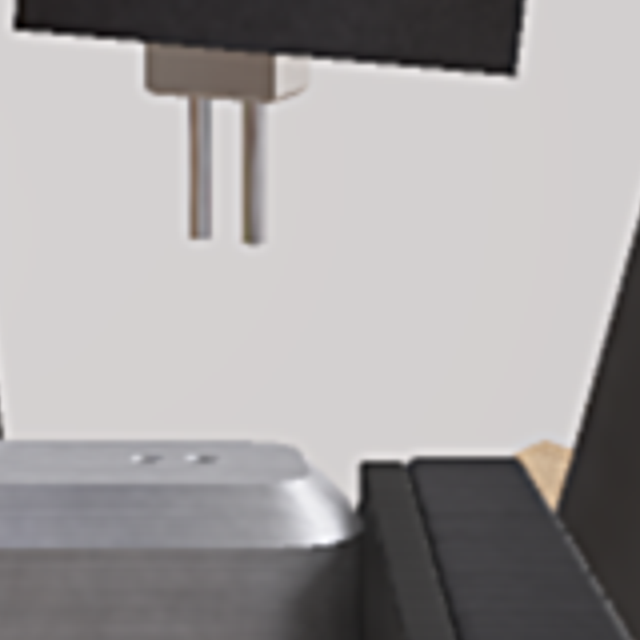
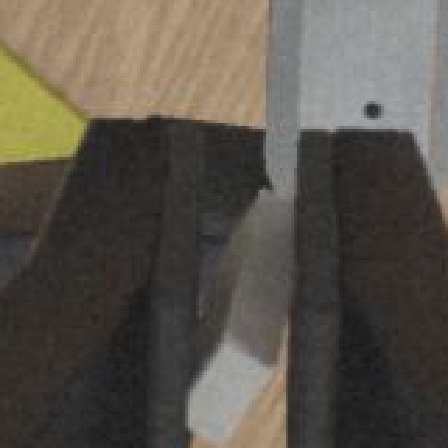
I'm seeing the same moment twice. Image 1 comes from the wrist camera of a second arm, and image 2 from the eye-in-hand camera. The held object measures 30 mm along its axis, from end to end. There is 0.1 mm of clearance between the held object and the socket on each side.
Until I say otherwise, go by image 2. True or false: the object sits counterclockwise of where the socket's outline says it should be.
False.
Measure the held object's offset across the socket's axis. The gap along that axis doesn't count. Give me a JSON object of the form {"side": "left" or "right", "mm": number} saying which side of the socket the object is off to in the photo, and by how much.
{"side": "left", "mm": 7.7}
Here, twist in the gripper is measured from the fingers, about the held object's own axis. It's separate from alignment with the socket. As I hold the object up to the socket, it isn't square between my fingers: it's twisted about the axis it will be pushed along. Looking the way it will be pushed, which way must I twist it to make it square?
Counterclockwise
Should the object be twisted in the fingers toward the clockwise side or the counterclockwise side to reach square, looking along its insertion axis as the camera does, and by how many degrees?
the counterclockwise side, 29 degrees
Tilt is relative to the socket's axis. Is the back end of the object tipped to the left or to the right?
left
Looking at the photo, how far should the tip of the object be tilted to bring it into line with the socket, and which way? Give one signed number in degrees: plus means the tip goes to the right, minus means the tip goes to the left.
-5°
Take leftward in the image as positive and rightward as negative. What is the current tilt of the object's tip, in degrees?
-5°
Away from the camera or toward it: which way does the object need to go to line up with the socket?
toward
